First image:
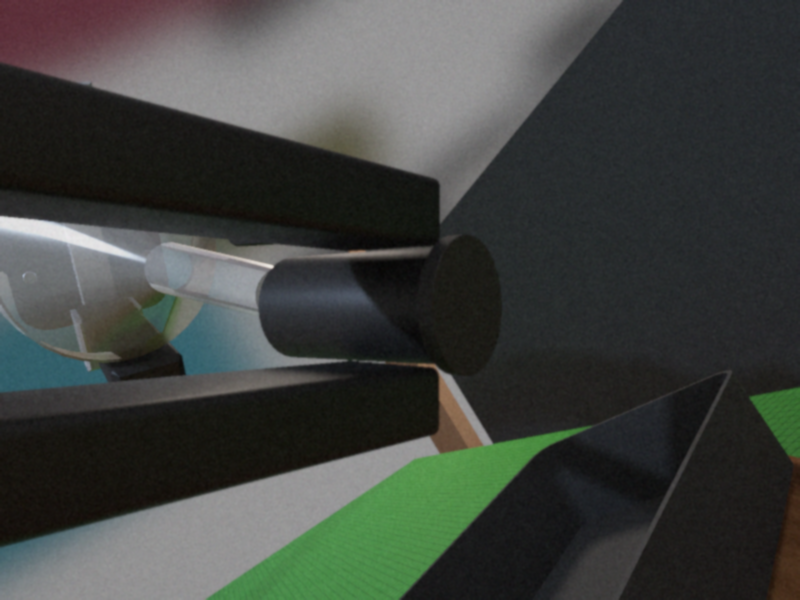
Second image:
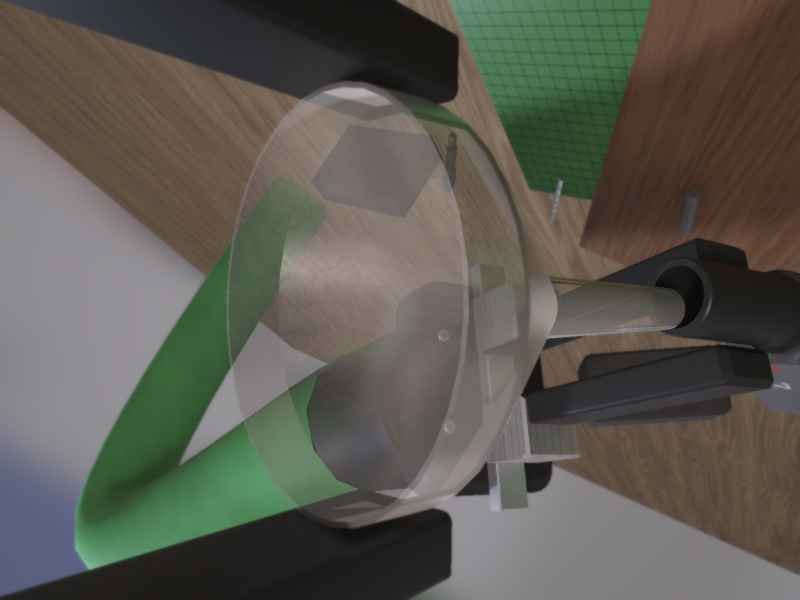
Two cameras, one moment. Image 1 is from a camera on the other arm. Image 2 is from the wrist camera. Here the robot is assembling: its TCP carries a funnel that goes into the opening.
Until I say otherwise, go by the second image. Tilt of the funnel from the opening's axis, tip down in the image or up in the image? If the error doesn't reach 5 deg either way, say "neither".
neither

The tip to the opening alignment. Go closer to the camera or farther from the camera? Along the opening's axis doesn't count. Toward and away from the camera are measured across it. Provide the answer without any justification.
closer

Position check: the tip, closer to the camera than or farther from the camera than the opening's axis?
farther

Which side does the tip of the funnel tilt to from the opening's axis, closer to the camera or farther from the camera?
farther

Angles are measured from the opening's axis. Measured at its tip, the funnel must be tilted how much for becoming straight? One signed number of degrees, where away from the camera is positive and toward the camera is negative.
-14°
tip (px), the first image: (278, 294)
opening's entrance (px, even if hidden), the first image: (294, 307)
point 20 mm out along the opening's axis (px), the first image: (224, 308)
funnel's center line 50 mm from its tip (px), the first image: (167, 267)
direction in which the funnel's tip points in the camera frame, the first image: [0.68, 0.14, -0.72]
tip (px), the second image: (665, 308)
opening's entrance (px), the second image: (676, 296)
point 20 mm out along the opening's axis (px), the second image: (612, 286)
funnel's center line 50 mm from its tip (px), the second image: (525, 306)
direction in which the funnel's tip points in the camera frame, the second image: [0.78, 0.02, 0.62]
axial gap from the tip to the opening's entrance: 1.7 mm
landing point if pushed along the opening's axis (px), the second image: (670, 309)
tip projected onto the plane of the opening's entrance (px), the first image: (285, 294)

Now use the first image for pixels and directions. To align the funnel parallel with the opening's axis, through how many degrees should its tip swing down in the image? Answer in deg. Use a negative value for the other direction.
-9

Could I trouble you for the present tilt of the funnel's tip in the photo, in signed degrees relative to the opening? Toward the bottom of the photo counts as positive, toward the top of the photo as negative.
+9°
